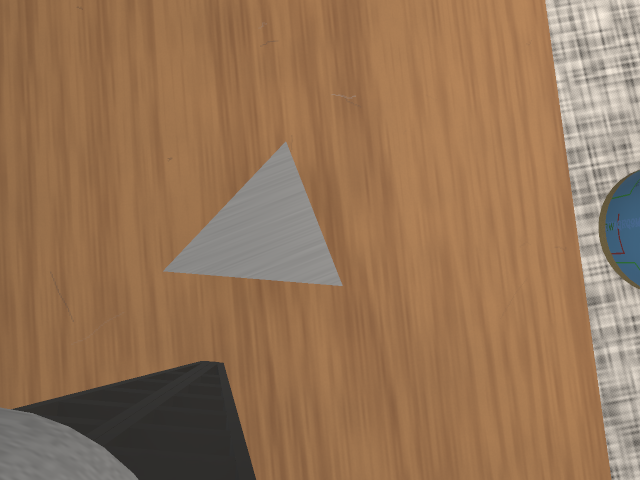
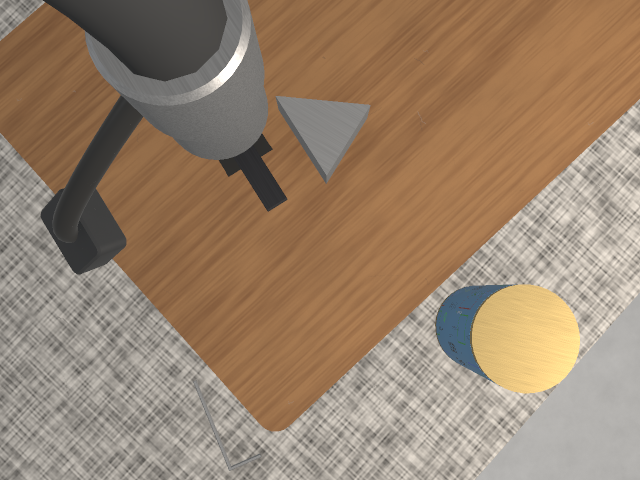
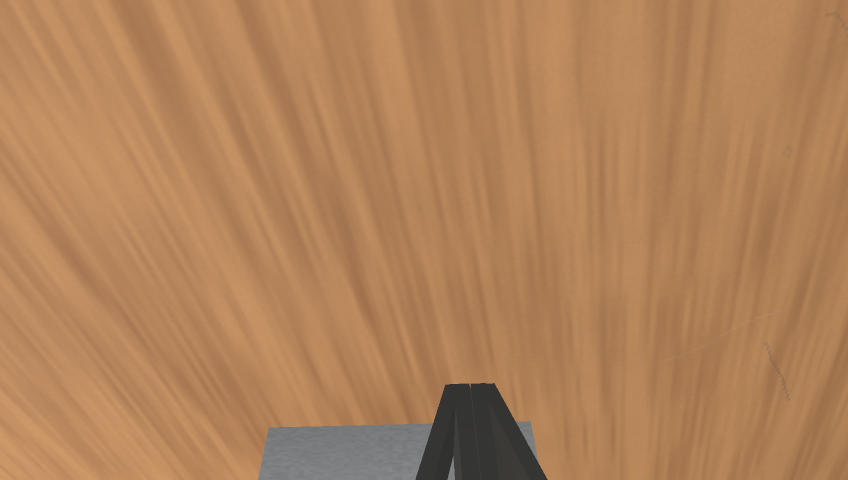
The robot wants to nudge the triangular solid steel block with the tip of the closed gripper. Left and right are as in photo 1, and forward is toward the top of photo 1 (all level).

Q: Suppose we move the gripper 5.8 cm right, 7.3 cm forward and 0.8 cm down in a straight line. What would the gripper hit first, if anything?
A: The triangular solid steel block
